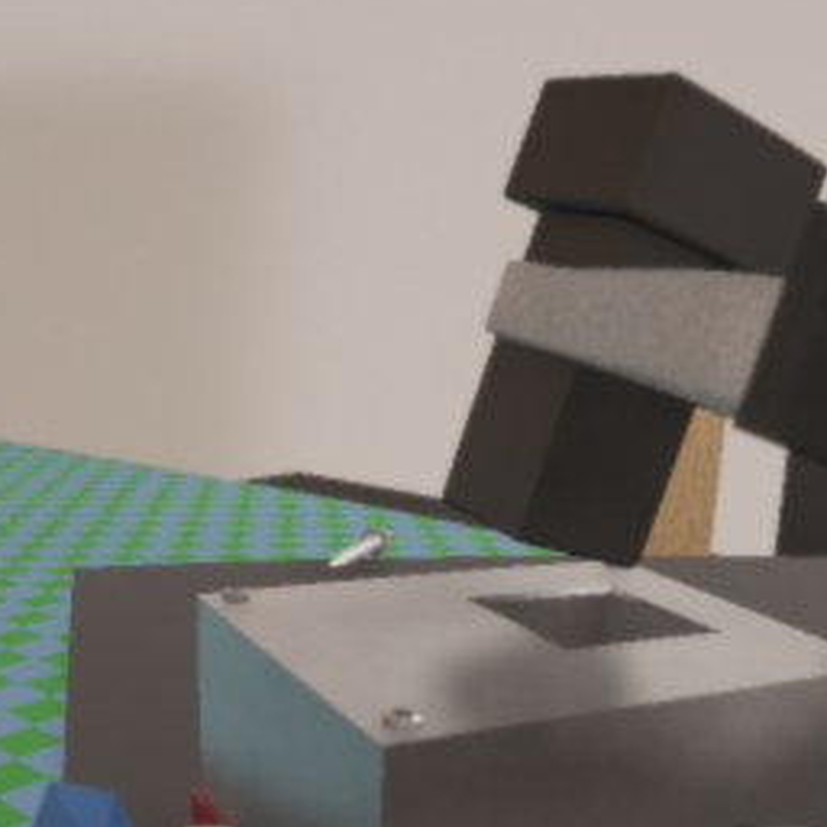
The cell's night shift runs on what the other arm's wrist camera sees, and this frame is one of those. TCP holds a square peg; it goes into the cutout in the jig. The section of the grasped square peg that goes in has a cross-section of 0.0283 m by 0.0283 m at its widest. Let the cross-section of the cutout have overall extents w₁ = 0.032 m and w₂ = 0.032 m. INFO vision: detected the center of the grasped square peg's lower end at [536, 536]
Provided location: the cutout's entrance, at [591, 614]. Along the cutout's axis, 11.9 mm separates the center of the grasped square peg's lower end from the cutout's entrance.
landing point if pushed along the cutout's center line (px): [531, 597]
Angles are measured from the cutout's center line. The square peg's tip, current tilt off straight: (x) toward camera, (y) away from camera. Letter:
x
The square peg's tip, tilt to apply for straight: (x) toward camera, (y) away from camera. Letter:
y
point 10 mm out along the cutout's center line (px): [596, 561]
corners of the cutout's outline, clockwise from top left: [472, 598], [609, 586], [713, 631], [569, 647]
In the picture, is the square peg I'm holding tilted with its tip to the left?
Yes
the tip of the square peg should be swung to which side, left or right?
right
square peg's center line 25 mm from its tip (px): [580, 410]
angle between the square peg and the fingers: 90°
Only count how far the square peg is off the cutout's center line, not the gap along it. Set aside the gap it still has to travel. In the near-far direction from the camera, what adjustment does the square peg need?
Move it nearer the camera.
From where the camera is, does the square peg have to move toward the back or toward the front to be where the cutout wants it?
front
